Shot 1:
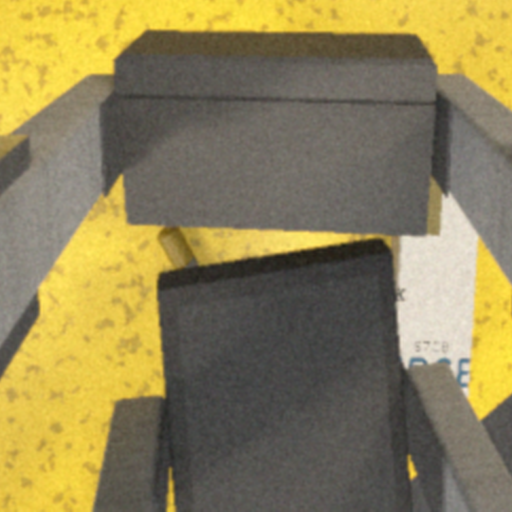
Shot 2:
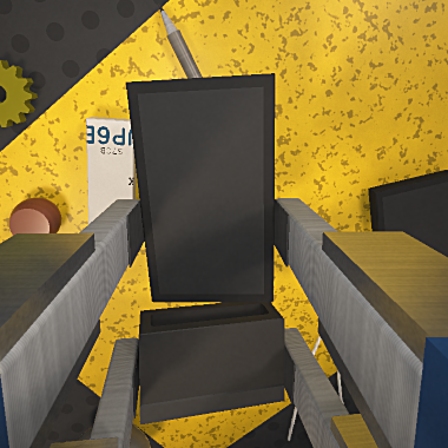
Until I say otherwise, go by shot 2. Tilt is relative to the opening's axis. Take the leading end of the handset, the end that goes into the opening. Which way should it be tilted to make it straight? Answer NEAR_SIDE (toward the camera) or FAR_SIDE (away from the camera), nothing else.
NEAR_SIDE

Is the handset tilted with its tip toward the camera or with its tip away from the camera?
It's tilted 13° with its tip away from the camera.

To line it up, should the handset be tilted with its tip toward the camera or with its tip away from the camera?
Tilt it 13° with its tip toward the camera.

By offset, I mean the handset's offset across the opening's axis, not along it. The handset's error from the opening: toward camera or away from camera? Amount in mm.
Toward camera, 5.9 mm.

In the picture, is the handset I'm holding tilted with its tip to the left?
No

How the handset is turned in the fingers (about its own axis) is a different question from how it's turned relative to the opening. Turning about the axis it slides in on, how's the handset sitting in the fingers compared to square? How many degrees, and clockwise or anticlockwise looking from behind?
3 degrees clockwise

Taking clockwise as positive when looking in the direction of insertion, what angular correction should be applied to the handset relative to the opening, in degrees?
-14°

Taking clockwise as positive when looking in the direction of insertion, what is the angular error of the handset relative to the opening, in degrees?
14°

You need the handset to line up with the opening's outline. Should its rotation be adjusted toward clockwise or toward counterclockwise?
It should be adjusted toward counterclockwise.

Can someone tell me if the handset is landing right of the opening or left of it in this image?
It's landing right of it.
